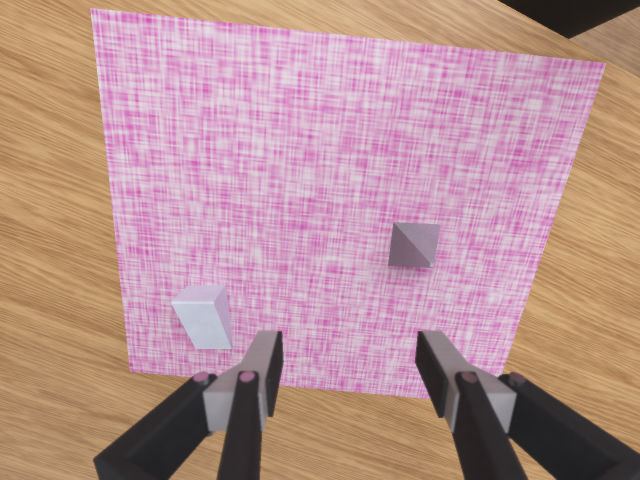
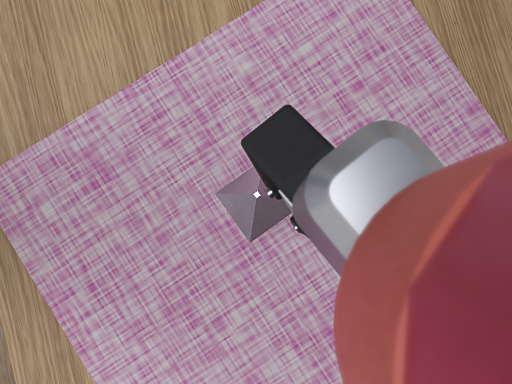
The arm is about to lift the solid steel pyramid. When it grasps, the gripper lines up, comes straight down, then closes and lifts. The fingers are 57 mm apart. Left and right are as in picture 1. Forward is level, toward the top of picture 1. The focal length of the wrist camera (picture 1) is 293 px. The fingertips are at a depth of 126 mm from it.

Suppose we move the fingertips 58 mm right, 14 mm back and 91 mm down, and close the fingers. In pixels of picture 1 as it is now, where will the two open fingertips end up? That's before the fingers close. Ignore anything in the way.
(379, 285) and (456, 284)

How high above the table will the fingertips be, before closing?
22 mm

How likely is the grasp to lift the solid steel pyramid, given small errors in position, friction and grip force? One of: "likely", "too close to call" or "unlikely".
unlikely
